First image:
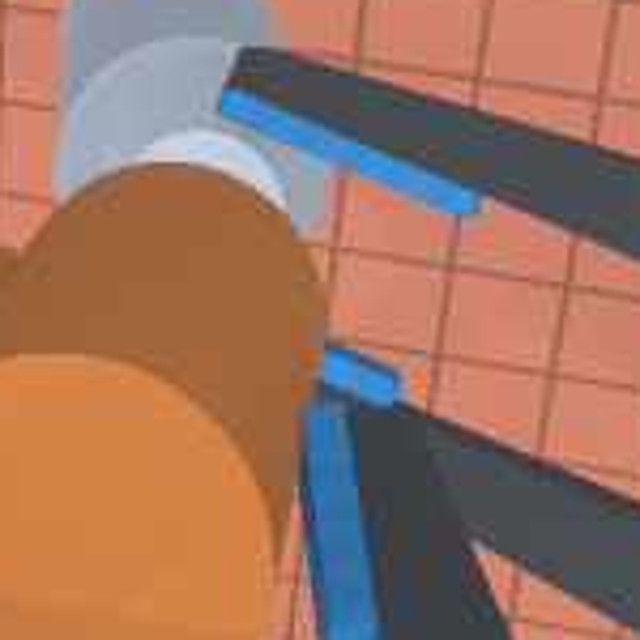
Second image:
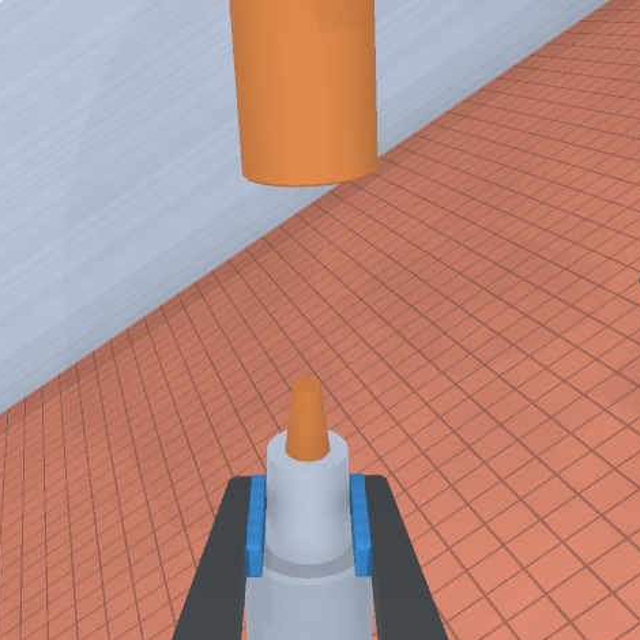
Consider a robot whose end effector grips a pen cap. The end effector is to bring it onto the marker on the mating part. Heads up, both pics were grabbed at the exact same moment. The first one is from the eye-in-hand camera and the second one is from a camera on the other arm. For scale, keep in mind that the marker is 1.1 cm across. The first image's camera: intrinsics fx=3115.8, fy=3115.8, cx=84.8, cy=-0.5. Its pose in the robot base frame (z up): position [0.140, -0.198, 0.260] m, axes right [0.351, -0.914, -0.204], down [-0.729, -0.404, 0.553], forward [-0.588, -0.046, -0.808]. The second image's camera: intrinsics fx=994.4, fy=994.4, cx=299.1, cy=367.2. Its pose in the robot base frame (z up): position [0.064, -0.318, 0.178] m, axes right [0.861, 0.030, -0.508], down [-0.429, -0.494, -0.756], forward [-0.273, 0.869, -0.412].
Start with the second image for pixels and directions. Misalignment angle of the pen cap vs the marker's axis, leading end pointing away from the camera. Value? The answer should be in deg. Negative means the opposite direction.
-6.3
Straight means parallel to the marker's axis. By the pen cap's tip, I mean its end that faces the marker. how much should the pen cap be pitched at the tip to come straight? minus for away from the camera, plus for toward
-6.3°
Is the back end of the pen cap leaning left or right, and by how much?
Left, 2.3°
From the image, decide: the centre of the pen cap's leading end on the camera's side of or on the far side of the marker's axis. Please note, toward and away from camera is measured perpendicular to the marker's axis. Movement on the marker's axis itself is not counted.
far side
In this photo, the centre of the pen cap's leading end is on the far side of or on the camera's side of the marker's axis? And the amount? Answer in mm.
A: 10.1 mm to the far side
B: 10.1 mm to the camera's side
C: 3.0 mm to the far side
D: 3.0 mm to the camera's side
C
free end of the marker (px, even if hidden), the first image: (204, 245)
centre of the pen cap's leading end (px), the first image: (169, 314)
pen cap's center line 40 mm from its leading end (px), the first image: (61, 560)
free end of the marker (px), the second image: (306, 384)
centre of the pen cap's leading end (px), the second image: (310, 172)
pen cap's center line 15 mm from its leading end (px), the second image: (303, 25)
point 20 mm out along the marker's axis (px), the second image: (305, 225)
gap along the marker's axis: 24.9 mm
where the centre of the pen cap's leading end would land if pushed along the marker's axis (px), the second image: (311, 372)
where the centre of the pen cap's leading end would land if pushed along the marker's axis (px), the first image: (158, 215)
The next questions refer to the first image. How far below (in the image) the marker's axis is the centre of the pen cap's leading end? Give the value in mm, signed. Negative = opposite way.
-1.7
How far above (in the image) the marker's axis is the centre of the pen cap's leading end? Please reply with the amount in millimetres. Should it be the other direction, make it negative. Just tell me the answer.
1.7
